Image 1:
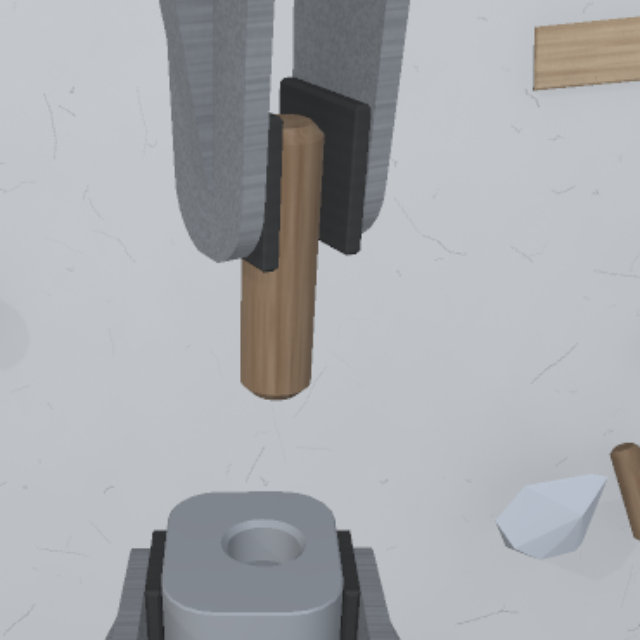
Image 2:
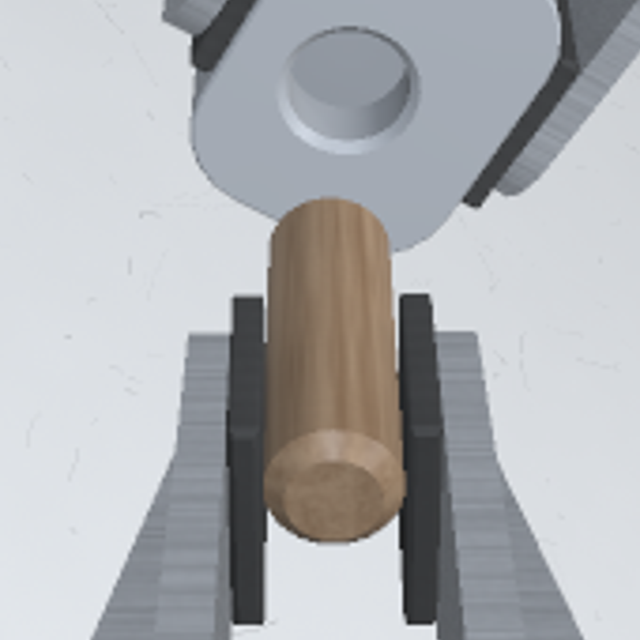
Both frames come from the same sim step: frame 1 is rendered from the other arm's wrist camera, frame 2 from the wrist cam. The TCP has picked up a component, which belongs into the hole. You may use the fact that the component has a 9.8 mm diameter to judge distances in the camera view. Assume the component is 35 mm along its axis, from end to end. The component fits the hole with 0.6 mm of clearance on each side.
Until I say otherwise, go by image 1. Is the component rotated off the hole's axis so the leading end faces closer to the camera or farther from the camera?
farther
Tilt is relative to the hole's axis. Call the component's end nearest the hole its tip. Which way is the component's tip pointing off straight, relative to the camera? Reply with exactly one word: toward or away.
away
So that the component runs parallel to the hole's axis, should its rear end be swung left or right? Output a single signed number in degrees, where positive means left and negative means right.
+1
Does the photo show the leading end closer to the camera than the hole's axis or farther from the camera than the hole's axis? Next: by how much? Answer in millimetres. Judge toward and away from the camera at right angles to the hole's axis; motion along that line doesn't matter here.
farther, 1.4 mm
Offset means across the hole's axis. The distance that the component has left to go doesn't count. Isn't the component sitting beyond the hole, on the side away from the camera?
Yes
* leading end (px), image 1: (275, 388)
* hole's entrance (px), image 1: (263, 542)
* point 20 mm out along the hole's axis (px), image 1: (265, 423)
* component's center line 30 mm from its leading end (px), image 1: (282, 165)
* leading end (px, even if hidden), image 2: (329, 241)
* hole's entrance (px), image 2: (348, 91)
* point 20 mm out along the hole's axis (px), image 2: (351, 207)
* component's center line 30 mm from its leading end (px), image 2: (333, 457)
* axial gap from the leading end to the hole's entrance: 24.6 mm
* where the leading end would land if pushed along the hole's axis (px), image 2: (327, 96)
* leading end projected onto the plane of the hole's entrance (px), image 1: (272, 537)
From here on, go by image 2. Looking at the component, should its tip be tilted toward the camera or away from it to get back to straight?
toward
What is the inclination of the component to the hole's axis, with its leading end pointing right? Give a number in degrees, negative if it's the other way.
0
